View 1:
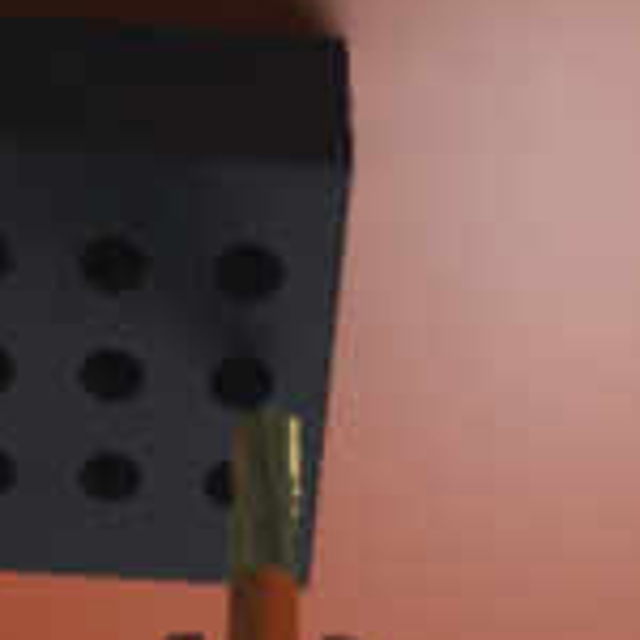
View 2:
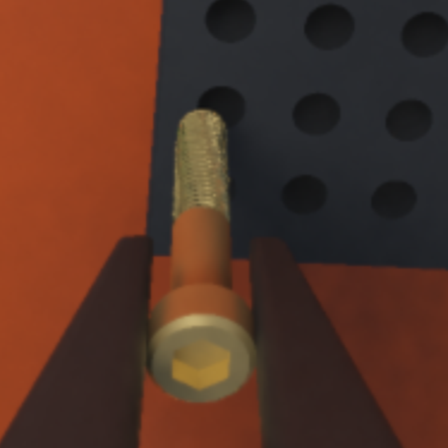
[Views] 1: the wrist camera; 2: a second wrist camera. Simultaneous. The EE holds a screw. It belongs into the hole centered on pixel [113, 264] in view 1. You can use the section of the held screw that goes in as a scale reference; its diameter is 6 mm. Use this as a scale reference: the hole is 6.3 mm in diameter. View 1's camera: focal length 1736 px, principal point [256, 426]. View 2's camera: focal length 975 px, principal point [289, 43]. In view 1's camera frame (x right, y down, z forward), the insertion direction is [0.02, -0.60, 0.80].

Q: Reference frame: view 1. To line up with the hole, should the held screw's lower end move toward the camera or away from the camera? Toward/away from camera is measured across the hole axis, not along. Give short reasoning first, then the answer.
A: View 1: tip at [266, 430], hole at [113, 264]
View 2: tip at [201, 130], hole at [304, 194]
Let g be the gap along the axis, d the offset away from view 1's camera, and s the offset to the right in view 1
s ≈ 15.4 mm
In view 1 it looks 12.7 mm out along the axis: 0.53 g + 0.85 d - 0.08 s = 12.7
In view 2 it looks -9.8 mm out along the axis: 0.55 g - 0.79 d - 0.25 s = -9.8
Solving: g = 6.7 mm, d = 12.2 mm
So: toward

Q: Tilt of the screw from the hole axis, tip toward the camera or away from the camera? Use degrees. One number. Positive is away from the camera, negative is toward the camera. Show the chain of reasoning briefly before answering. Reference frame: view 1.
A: If it were straight, the screw would be seen about 37° from end-on
It's seen about 38° from end-on
Its back end leans 38 - 37 = 1° away from the camera, so its tip points toward the camera
So: -1

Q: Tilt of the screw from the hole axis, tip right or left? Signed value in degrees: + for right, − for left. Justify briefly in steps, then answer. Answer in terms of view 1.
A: Tip at [266, 430]
20 mm back along its center line: [264, 579]
If it were straight, that would be at [263, 575]
The difference has a component of 1.2 px right
At about 12.0 px/mm, that's 1.2 / 12.0 = 0.1 mm
Its back end leans asin(0.1 / 20) = 0° that way
So: 0
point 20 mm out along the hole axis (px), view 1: [92, 393]
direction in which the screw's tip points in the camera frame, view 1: [0.02, -0.62, 0.79]
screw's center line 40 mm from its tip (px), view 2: [201, 355]
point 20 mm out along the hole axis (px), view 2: [320, 289]
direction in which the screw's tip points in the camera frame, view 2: [-0.08, -0.39, 0.92]
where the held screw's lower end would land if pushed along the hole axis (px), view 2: [201, 104]
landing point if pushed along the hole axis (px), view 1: [268, 388]

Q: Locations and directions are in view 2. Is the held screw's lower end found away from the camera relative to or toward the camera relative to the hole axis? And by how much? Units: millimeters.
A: toward, 15.3 mm

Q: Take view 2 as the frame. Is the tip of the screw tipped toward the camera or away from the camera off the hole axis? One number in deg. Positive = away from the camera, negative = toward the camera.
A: 1
